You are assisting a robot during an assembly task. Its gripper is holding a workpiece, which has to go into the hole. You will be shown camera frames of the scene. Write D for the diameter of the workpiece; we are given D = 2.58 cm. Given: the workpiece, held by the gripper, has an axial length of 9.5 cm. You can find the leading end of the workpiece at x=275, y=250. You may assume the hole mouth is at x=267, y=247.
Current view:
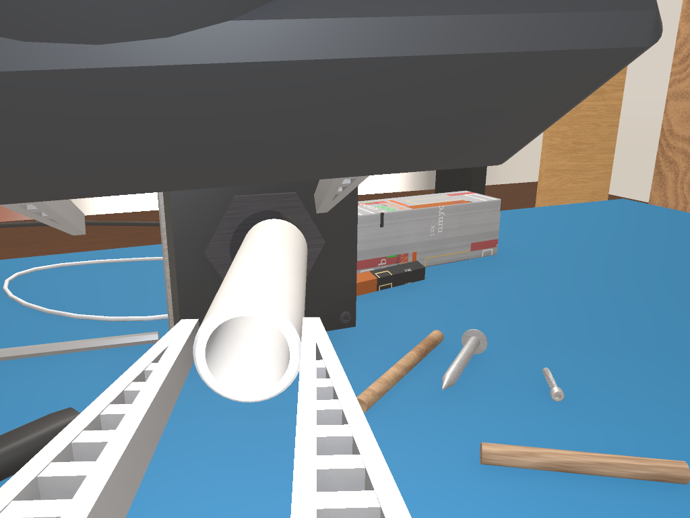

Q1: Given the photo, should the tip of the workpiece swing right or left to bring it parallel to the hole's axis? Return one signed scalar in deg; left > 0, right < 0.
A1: 20

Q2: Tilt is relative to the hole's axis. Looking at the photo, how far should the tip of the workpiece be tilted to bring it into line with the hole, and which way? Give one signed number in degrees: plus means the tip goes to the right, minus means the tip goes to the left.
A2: -20°
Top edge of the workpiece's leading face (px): x=273, y=218
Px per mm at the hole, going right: 2.4
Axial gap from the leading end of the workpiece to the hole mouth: 5 mm
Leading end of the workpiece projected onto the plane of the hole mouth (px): x=272, y=247
